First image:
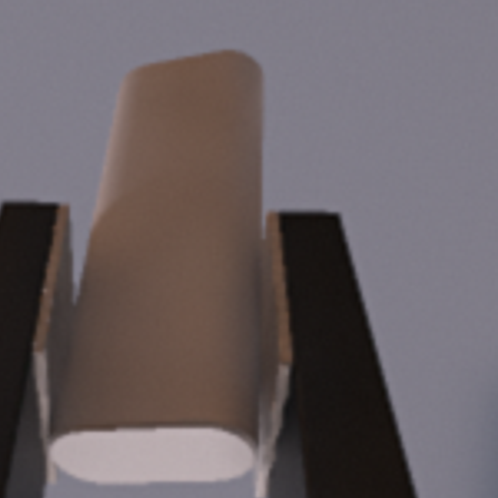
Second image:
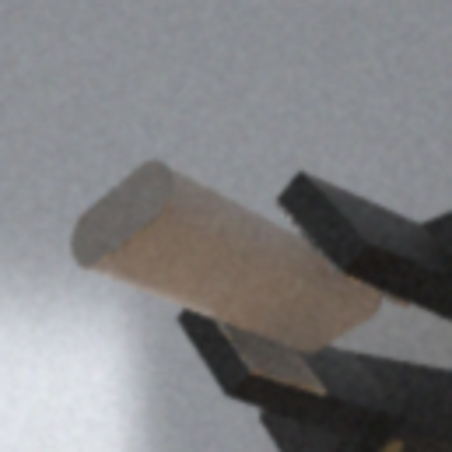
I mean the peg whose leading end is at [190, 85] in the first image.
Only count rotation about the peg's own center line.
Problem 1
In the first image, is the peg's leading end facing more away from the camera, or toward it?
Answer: Away
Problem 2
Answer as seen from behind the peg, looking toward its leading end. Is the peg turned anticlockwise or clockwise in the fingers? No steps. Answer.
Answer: Anticlockwise
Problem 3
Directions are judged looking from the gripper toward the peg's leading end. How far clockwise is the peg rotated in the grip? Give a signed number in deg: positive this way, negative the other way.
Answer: -15
